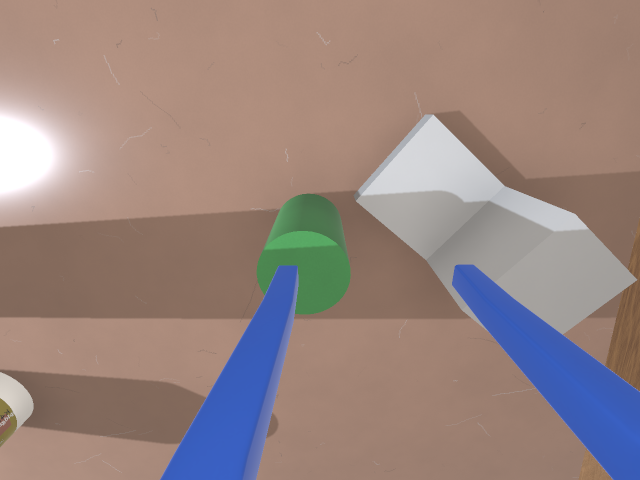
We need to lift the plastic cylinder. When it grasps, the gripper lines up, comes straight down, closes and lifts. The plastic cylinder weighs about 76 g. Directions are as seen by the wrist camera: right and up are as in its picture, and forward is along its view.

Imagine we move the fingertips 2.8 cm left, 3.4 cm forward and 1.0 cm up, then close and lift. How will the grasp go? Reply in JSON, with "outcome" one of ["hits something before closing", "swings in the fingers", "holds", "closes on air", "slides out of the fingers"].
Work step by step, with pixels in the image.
Open fingertips: [246, 248] and [367, 248]
Their height above the table: 4.3 cm
Way in: clear.
The fingers overlap it by 2.2 cm from their tips.
Width at the pads: 4.0 cm
Once gripped, the pads press on it head-on.
Weight: about 76 g
Center of mass: [306, 245], 0.3 cm horizontally from the middle of where it's gripped
The pads can hold that.
Answer: {"outcome": "holds"}

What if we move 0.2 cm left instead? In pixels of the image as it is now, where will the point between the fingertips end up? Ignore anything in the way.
[369, 275]

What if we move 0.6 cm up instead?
[375, 259]
